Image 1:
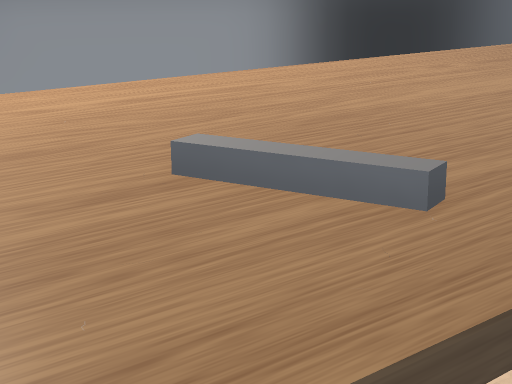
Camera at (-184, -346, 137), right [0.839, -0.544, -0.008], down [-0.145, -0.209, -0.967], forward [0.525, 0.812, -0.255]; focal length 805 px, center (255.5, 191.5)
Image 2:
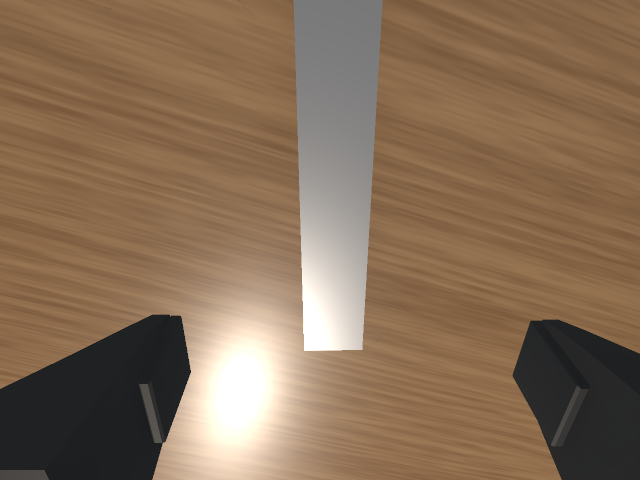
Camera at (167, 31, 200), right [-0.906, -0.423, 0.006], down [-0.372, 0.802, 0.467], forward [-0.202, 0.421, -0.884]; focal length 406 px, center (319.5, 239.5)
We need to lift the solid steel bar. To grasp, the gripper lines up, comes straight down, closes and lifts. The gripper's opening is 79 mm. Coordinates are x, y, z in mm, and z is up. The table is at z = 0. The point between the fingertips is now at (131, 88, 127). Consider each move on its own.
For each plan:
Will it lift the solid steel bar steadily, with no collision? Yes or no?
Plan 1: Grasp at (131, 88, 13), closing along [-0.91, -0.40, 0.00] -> Yes
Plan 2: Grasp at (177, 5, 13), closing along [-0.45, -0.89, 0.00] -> No
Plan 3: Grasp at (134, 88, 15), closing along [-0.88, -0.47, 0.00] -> Yes
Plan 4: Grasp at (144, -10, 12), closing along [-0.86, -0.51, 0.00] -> No
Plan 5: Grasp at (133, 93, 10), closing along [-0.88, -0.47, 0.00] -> Yes
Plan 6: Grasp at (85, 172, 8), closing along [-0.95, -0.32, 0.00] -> No
